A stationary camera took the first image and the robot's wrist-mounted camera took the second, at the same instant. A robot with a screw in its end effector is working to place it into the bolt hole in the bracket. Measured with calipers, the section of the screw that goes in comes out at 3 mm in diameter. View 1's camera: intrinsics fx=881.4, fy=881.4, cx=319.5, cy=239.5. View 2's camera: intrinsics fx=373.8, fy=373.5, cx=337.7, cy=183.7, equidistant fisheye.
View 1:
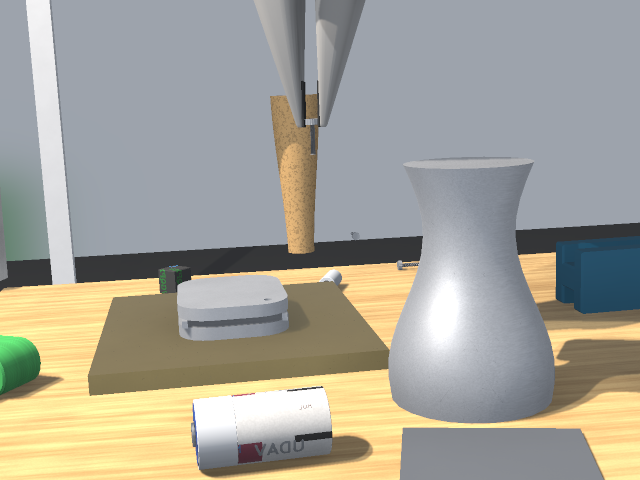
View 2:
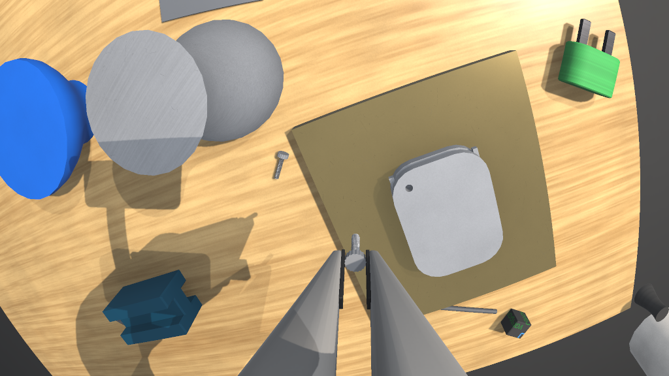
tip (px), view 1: [313, 154]
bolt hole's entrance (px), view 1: [268, 299]
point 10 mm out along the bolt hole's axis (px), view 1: [267, 281]
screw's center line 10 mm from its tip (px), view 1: [312, 134]
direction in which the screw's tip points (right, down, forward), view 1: [0.04, 0.98, 0.17]
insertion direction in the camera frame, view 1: [0.04, 0.98, 0.17]
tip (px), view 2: [355, 236]
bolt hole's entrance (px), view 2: [409, 188]
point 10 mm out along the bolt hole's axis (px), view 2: [411, 194]
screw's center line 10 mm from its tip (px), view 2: [355, 250]
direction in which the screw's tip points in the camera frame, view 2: [0.05, -0.35, 0.93]
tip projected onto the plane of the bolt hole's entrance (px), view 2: [355, 169]
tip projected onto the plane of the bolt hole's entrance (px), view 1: [319, 305]
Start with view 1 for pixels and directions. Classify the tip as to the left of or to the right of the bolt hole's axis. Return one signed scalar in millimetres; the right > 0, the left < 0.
27.3
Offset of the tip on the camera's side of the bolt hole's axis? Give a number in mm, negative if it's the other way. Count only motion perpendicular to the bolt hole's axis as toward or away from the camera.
18.3
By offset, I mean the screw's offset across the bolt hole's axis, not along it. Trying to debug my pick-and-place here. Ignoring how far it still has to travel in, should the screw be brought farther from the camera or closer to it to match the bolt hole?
Farther
